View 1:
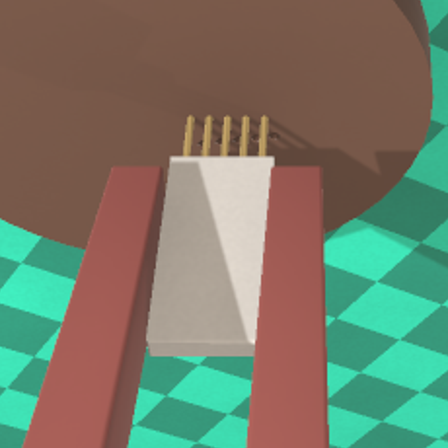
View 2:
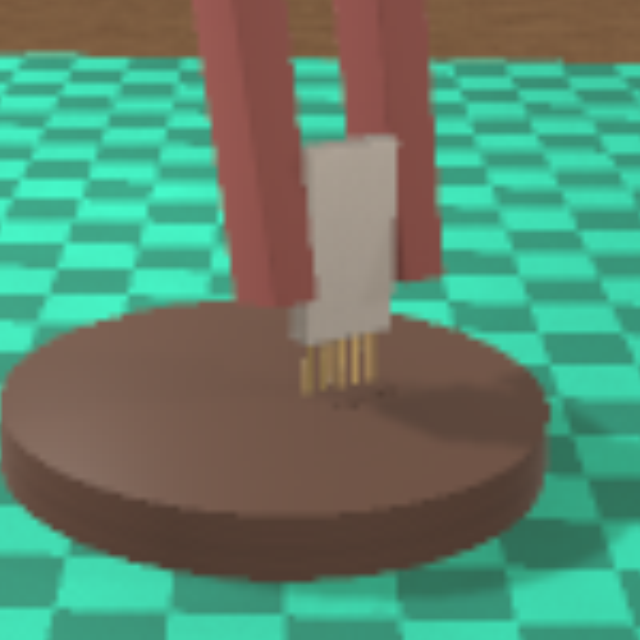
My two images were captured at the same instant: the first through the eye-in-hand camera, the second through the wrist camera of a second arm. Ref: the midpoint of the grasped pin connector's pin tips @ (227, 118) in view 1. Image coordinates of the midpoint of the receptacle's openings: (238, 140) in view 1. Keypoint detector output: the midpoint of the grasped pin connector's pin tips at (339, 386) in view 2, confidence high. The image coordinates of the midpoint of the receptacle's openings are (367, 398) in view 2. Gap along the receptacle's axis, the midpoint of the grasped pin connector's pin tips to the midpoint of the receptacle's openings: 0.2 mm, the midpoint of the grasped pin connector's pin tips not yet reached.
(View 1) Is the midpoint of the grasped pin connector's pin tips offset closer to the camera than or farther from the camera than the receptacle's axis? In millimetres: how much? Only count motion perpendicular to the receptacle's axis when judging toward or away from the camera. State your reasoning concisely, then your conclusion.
View 1: tip at (227, 118), receptacle at (238, 140)
View 2: tip at (339, 386), receptacle at (367, 398)
Let g be the gap along the axis, d the offset away from view 1's camera, and s the offset to the right in view 1
s ≈ -1.8 mm
In view 1 it looks -2.9 mm out along the axis: 0.78 g + 0.63 d = -2.9
In view 2 it looks 1.5 mm out along the axis: 0.92 g - 0.34 d + 0.18 s = 1.5
Solving: g = 0.2 mm, d = -4.8 mm
Final answer: closer, 4.8 mm
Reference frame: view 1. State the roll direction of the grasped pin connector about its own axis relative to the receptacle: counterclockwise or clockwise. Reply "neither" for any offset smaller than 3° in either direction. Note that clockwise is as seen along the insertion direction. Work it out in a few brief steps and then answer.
Across its tip, its midline runs from (187, 118) to (268, 118)
Matched to the receptacle, that would run from (188, 122) to (267, 114)
So it's rolled about 10° clockwise
Final answer: clockwise
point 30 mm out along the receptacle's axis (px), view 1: (222, 332)
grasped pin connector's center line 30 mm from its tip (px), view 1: (208, 312)
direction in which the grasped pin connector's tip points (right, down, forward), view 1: [0.00, -0.67, 0.74]
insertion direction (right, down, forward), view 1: [0.00, -0.67, 0.75]
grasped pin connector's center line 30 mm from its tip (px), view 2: (346, 177)
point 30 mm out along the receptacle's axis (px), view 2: (374, 186)
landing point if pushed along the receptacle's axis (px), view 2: (339, 387)
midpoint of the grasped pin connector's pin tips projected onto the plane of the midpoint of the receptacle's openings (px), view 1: (227, 117)
